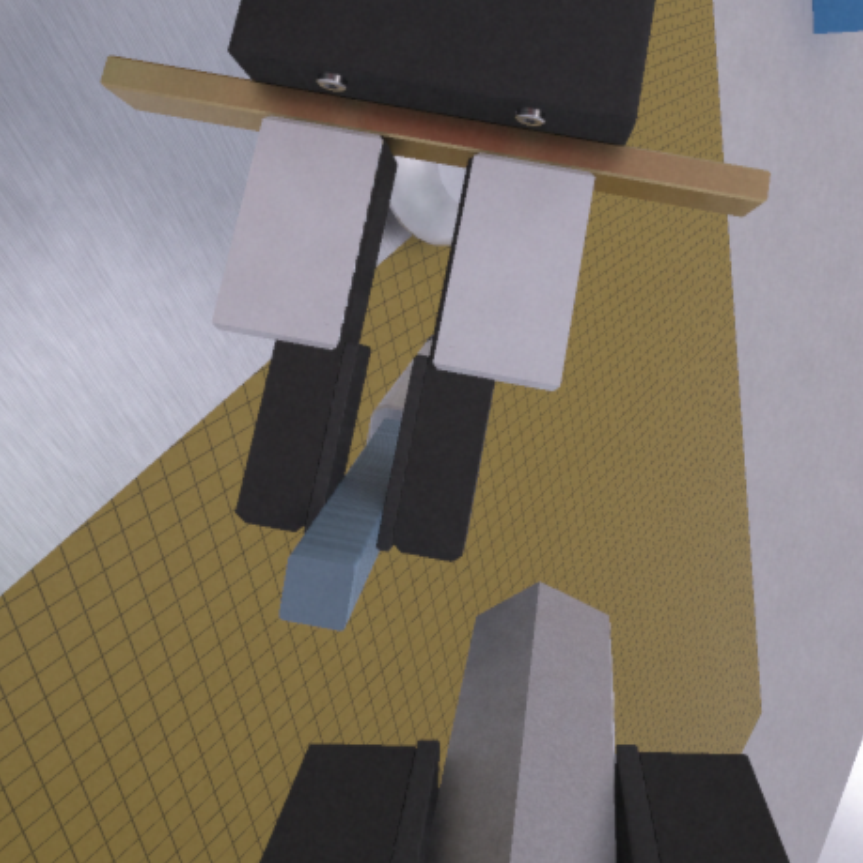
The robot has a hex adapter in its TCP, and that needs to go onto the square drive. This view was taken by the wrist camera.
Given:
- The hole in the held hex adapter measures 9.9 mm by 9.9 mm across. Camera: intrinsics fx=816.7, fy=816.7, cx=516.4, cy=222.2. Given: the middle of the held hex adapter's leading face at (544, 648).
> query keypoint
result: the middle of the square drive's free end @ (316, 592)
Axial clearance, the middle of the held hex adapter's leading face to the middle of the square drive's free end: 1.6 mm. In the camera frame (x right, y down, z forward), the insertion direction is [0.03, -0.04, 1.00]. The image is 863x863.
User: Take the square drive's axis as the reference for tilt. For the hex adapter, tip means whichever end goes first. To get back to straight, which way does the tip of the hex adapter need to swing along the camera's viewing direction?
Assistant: Away from the camera
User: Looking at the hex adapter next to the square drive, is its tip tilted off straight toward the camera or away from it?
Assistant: Its tip is tilted off toward the camera.
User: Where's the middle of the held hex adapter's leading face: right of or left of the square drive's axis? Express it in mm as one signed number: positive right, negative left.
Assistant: 32
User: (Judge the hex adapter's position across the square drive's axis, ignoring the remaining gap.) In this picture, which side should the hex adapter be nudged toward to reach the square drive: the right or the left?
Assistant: It should be nudged toward the left.
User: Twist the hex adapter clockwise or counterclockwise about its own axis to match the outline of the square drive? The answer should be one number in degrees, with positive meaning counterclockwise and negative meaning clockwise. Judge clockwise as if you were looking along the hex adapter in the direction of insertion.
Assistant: -13.6
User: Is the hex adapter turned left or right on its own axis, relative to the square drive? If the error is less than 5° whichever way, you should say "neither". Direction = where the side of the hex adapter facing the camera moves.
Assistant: Left
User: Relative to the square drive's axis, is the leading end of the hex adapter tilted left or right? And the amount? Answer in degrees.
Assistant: Right, 1.2°
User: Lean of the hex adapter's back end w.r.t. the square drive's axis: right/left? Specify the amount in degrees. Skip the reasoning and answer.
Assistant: Left, 1.2°
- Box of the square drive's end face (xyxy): [278, 553, 355, 631]
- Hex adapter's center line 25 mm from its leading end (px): (531, 812)
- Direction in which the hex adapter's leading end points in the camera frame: [0.09, -0.19, 0.98]
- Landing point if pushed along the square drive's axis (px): (544, 641)
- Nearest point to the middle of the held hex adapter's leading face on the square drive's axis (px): (313, 598)
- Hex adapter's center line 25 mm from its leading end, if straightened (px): (545, 781)
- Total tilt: 9.1°
